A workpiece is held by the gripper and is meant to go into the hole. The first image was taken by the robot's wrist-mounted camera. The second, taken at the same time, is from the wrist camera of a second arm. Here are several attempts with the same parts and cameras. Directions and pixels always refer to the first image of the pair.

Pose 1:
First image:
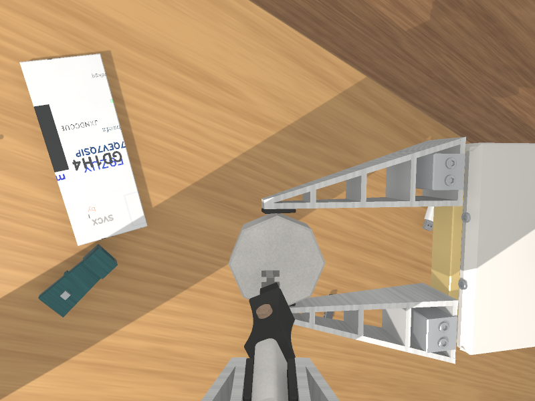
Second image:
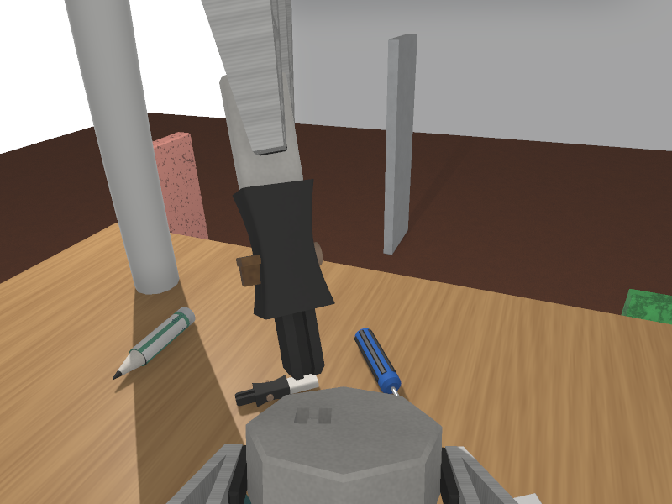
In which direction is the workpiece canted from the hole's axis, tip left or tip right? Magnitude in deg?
right, 4.1 degrees
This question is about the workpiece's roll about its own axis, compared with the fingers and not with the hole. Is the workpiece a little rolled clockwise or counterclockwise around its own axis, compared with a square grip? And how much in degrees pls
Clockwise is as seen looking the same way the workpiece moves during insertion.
counterclockwise, 23.4 degrees
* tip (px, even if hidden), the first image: (271,290)
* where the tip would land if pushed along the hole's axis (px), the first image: (270,283)

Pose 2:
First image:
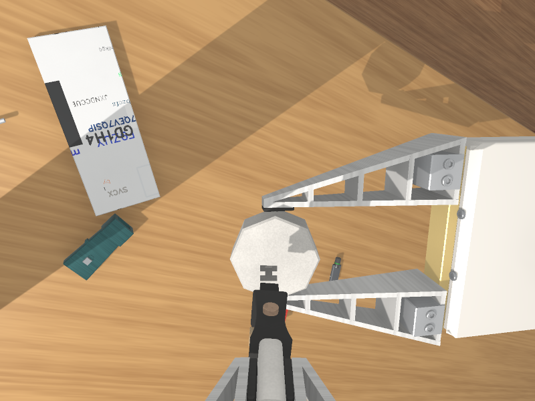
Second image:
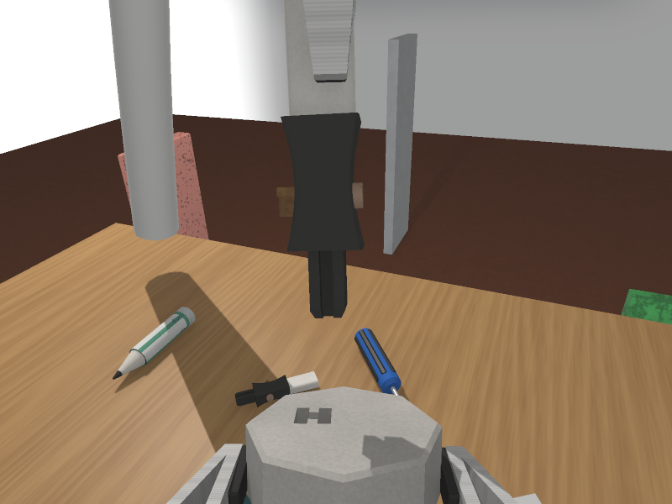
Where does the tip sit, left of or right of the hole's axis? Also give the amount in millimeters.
right, 0.1 mm
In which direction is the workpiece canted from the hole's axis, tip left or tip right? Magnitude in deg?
left, 0.7 degrees
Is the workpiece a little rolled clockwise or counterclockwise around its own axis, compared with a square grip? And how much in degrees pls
clockwise, 4.6 degrees
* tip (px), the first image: (268,289)
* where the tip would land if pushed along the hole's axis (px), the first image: (268,266)

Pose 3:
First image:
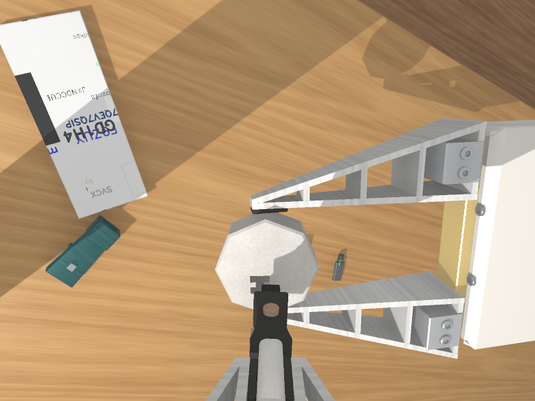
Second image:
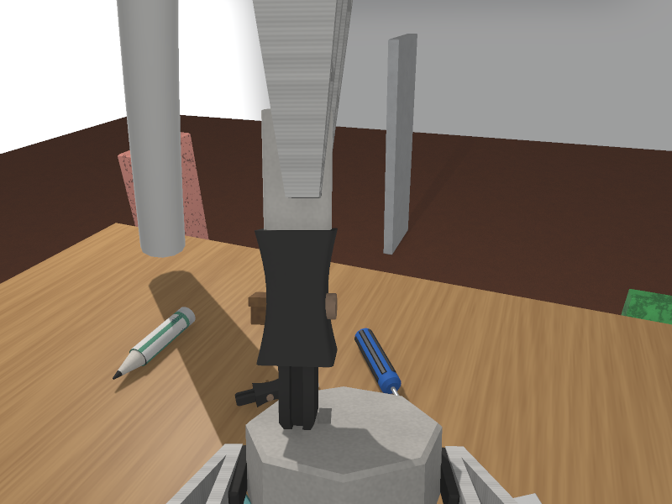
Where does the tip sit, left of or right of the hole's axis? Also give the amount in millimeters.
right, 4.4 mm
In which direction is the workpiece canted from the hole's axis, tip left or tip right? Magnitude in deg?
0.0 degrees
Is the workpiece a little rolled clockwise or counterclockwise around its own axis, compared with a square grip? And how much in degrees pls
clockwise, 1.8 degrees
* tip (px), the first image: (270,290)
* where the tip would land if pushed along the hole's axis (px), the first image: (270,290)

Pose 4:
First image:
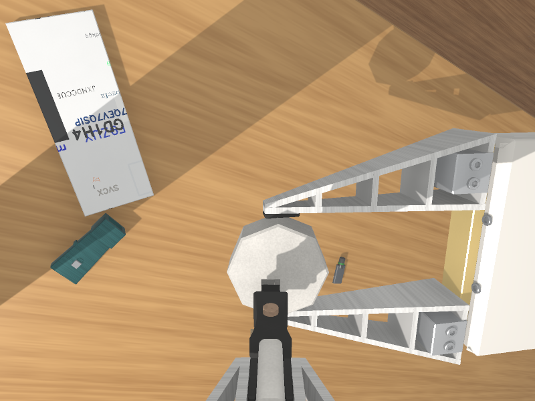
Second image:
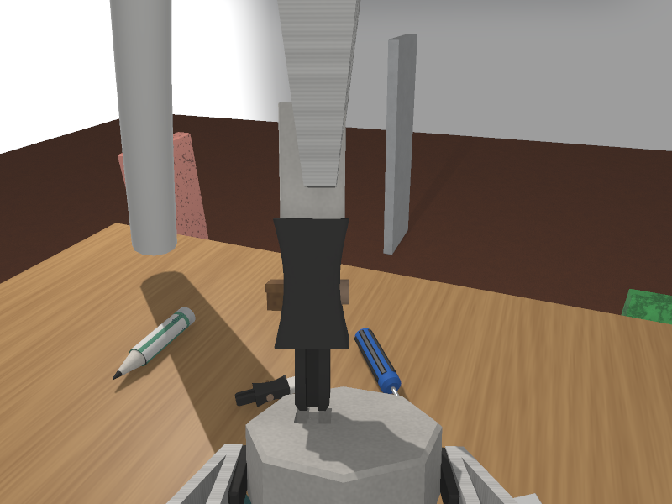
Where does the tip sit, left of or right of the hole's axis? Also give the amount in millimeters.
0.0 mm
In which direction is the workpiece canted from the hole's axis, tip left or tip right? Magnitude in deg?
0.0 degrees
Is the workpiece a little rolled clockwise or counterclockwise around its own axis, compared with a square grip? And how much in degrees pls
0.0 degrees
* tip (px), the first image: (270,290)
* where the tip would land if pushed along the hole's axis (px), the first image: (270,287)

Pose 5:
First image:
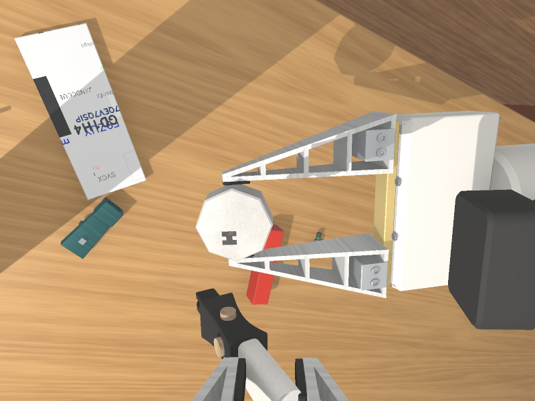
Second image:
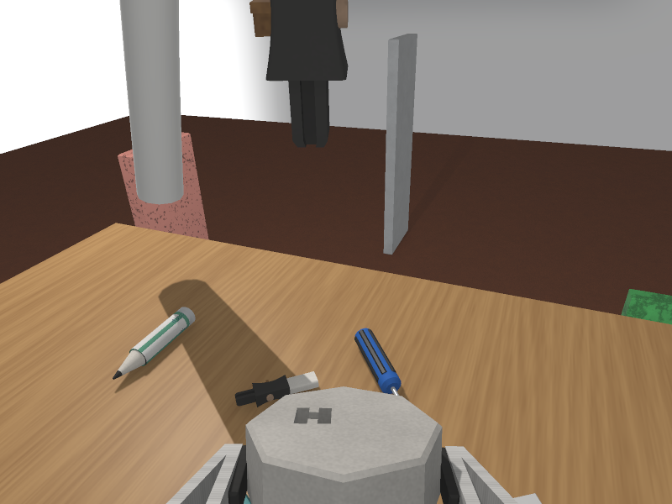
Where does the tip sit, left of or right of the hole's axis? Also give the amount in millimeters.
left, 3.5 mm
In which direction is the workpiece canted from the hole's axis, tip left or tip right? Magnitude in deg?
left, 27.1 degrees
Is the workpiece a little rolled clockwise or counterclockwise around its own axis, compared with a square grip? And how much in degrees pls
counterclockwise, 0.1 degrees
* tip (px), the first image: (204,296)
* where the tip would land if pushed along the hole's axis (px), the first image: (222,239)
